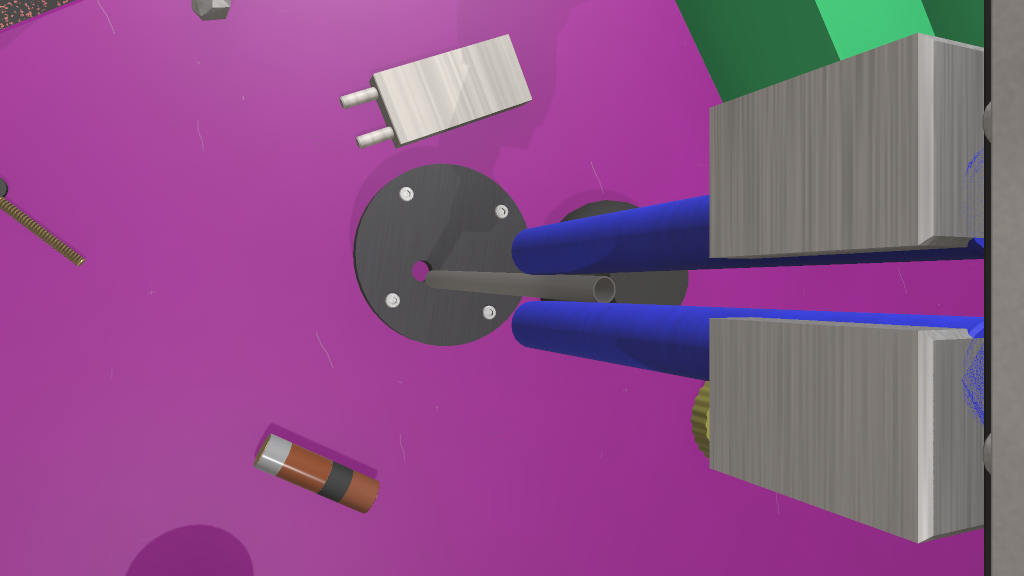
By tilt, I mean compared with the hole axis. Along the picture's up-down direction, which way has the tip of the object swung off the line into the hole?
Upward

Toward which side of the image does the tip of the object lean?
Left

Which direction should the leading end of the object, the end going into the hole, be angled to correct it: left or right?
right

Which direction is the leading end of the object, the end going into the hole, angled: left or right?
left

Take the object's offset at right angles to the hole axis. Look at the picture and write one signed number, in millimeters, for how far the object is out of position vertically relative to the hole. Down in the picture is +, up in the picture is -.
+3 mm

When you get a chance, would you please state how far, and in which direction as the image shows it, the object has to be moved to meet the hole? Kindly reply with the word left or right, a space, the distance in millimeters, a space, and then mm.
left 2 mm
